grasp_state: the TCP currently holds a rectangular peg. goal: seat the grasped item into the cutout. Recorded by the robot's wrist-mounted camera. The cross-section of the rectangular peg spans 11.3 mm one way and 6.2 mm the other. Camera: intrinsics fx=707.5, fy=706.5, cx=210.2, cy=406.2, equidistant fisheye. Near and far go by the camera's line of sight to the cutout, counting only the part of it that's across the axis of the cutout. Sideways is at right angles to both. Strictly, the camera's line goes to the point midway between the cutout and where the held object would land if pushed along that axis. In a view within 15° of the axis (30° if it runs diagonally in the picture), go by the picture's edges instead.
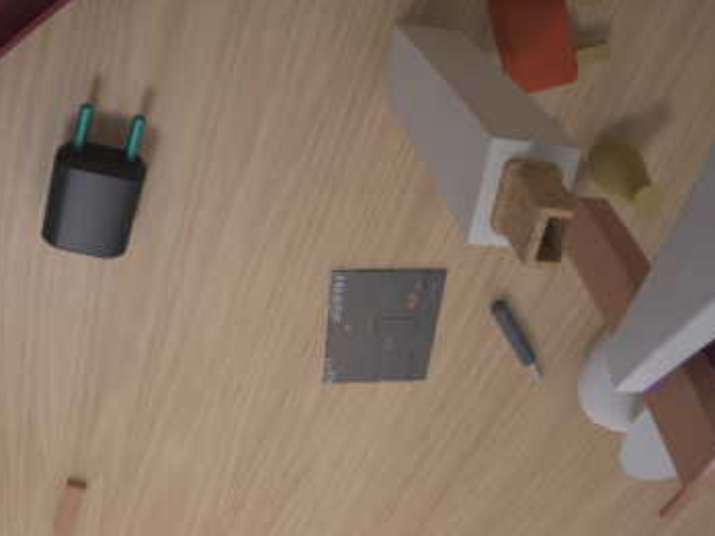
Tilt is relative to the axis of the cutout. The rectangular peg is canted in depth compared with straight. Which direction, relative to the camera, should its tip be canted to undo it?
Away from the camera
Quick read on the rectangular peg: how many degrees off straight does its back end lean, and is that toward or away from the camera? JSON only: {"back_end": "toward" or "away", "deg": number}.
{"back_end": "away", "deg": 7}
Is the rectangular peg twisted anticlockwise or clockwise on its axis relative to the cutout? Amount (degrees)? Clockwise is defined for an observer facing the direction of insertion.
0°
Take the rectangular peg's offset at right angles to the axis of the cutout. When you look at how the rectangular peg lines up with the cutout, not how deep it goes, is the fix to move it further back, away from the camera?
Yes
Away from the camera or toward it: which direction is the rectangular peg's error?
Toward the camera.
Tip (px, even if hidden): [582, 219]
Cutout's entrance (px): [554, 240]
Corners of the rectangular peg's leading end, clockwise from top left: [580, 196], [602, 198], [584, 241], [562, 240]
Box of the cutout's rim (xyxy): [535, 217, 574, 262]
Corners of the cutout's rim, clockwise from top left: [549, 217], [574, 219], [559, 262], [535, 260]
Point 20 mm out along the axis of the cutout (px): [589, 294]
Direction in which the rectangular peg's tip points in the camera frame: [-0.05, -0.79, 0.61]
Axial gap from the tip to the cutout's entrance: 21.3 mm
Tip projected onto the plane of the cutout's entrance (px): [540, 166]
